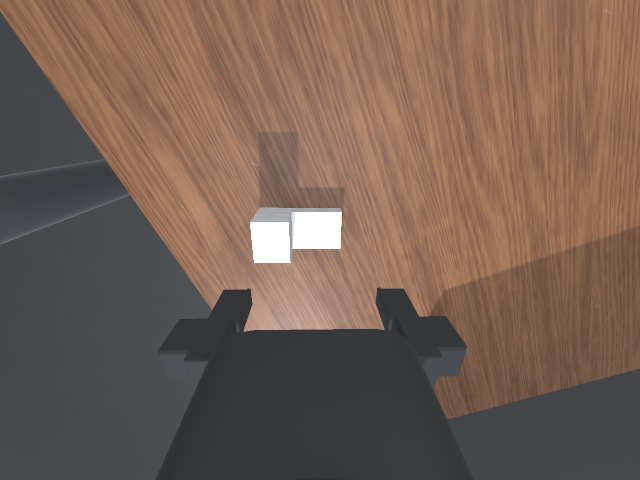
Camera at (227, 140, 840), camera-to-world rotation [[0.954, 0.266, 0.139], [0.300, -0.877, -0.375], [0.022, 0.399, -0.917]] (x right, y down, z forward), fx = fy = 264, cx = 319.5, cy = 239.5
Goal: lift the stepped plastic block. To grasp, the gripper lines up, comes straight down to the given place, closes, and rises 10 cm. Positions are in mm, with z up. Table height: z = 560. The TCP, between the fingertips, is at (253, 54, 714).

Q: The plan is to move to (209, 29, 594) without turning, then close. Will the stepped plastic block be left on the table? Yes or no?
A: No

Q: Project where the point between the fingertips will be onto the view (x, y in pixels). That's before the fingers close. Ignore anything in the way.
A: (265, 234)

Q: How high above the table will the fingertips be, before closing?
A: 34 mm

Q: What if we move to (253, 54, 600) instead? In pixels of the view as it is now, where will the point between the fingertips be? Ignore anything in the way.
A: (314, 225)

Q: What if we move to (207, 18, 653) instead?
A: (247, 273)

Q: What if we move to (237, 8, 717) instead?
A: (267, 351)

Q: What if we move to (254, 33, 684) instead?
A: (307, 295)
